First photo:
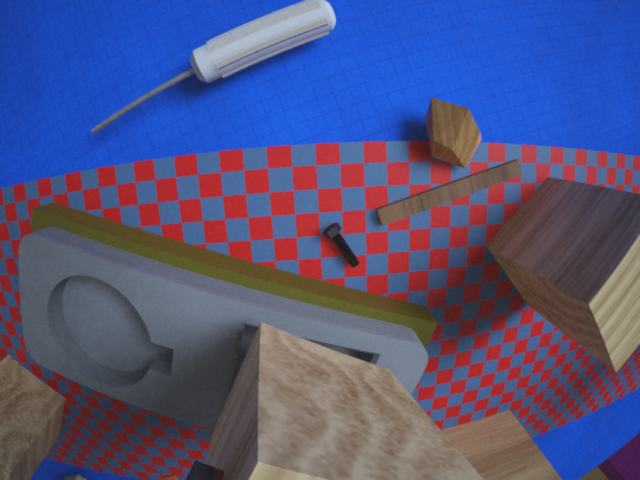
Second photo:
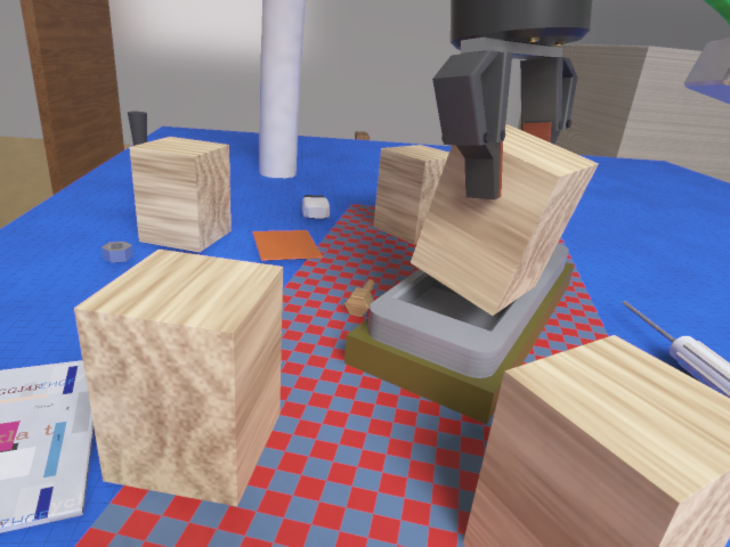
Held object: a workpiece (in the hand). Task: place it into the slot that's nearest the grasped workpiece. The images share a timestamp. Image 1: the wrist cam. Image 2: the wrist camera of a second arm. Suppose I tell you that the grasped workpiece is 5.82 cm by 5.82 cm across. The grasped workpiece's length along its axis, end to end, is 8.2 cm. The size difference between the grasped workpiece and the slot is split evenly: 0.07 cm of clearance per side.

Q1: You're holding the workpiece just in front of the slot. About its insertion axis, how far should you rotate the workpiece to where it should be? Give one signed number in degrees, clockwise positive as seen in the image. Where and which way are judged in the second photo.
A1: -9°
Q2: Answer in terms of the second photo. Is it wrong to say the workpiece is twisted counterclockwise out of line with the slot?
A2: Yes
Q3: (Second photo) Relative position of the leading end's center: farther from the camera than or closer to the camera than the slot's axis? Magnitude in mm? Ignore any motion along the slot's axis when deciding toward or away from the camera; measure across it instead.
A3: 2.4 mm closer
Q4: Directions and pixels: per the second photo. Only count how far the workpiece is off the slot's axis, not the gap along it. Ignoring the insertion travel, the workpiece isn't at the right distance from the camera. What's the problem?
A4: It's too close to the camera.
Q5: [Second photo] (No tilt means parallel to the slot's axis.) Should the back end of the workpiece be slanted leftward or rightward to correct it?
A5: It should be slanted leftward.
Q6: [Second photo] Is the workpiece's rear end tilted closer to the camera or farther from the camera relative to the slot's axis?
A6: Closer
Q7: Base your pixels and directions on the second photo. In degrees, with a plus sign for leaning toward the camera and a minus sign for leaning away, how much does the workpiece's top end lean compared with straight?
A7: +5°
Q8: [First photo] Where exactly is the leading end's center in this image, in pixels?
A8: (299,406)
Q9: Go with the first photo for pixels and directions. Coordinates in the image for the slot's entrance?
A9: (293,394)
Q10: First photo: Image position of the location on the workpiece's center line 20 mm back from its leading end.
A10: (304,432)
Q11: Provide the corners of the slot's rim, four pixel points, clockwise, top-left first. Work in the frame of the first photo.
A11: (244,327), (375,356), (334,443), (222,422)
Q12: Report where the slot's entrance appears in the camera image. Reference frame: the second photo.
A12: (459,294)
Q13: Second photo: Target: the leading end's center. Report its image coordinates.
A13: (474,274)
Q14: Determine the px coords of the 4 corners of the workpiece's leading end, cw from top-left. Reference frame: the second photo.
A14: (410,262), (459,242), (535,286), (492,315)
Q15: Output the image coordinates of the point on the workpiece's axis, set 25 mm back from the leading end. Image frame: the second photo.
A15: (489,239)
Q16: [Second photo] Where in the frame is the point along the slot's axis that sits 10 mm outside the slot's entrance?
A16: (461,280)
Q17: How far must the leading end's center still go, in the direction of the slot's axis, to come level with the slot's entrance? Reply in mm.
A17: 16.2 mm
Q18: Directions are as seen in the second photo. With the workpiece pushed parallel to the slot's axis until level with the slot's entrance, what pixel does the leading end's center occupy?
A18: (469,298)
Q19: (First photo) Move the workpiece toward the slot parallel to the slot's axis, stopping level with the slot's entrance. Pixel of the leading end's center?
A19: (298,383)
